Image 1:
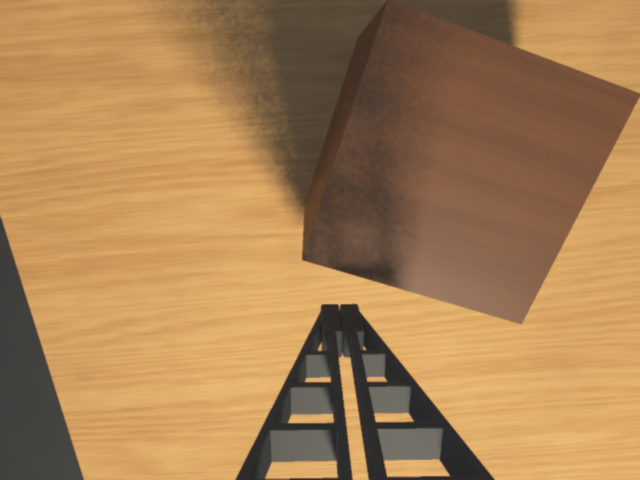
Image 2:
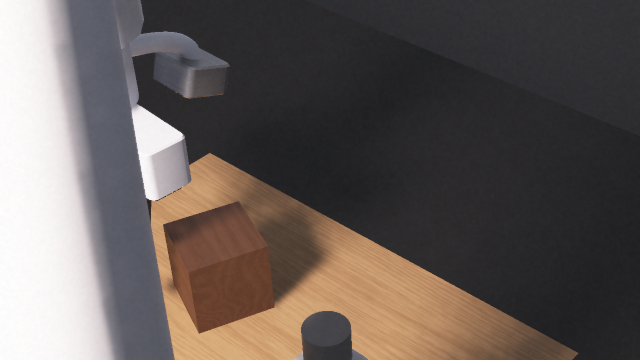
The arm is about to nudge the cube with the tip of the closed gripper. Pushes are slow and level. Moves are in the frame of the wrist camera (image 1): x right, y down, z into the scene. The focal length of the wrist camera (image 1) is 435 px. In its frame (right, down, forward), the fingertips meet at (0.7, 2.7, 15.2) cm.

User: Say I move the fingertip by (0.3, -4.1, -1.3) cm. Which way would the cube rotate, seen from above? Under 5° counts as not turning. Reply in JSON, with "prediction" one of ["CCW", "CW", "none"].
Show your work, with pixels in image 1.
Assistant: The push goes from (339, 316) to (351, 194).
In image 1, it goes mostly up.
The center of mass is at (429, 162).
The push's line passes left of the center of mass.
Pushing up, left of the center of mass, turns it clockwise.
Answer: {"prediction": "CW"}
